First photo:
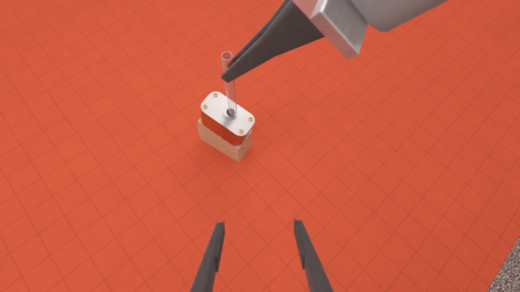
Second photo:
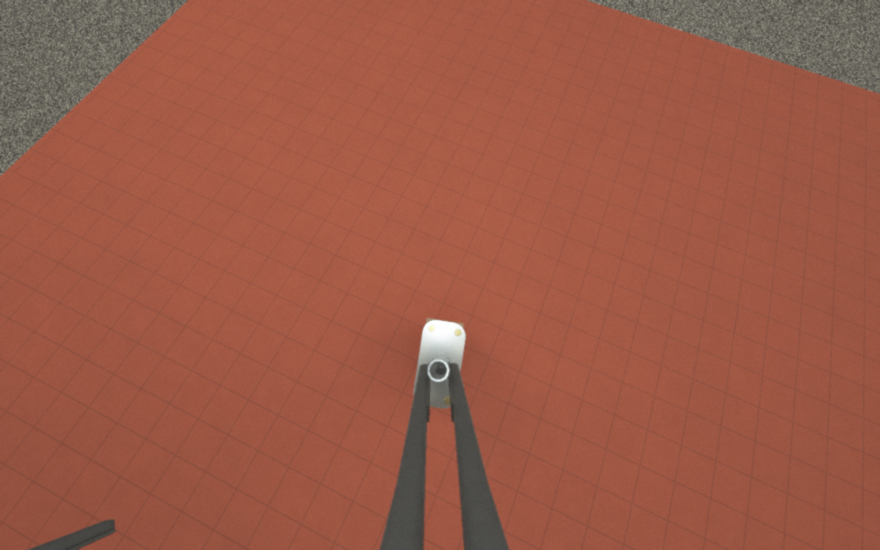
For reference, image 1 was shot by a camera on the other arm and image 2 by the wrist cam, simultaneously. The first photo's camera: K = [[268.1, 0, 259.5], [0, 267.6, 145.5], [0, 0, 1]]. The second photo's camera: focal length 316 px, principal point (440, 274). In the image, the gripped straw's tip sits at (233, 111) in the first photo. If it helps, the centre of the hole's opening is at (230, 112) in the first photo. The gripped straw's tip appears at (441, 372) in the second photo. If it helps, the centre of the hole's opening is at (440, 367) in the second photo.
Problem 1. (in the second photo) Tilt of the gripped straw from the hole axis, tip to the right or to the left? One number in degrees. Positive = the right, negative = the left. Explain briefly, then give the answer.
Tip at (441, 372)
50 mm back along its center line: (439, 371)
If it were straight, that would be at (441, 390)
The difference has a component of 1.8 px to the left
At about 2.02 px/mm, that's 1.8 / 2.02 = 0.9 mm
Its back end leans asin(0.9 / 50) = 1° that way, so its tip points to the right
So: 1
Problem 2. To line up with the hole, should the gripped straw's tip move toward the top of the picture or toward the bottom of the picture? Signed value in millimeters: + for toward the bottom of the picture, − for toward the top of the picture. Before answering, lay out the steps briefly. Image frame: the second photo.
Tip at (441, 372), hole at (440, 367)
Gap along the axis ≈ 2.6 mm
Pushed straight in, it lands at (441, 371)
Its miss has a component of 3.6 px toward the bottom of the picture
Scale that way ≈ 1.57 px/mm
Offset = 3.6 / 1.57 = 2.3 mm
So: -2.3
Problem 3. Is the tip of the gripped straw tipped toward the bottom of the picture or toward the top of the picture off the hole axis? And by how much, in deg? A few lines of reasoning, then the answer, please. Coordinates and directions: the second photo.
Tip at (441, 372)
50 mm back along its center line: (439, 371)
If it were straight, that would be at (441, 390)
The difference has a component of 18.9 px toward the top of the picture
At about 2.09 px/mm, that's 18.9 / 2.09 = 9.0 mm
Its back end leans asin(9.0 / 50) = 10° that way, so its tip points toward the bottom of the picture
So: 10° down
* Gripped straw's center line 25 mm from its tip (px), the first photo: (231, 98)
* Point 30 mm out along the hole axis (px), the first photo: (234, 97)
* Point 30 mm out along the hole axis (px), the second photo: (441, 376)
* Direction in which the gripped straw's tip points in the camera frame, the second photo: [0.02, 0.30, 0.95]
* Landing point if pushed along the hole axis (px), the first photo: (232, 112)
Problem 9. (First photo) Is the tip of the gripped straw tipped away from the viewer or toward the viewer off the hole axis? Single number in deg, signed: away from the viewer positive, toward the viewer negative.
-1
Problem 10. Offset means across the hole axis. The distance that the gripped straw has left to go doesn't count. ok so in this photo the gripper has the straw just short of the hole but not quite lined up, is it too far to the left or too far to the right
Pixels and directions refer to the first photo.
too far to the right
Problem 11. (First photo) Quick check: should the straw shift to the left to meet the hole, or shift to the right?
It should shift to the left.
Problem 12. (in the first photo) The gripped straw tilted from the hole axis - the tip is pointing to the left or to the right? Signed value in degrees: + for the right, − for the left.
10
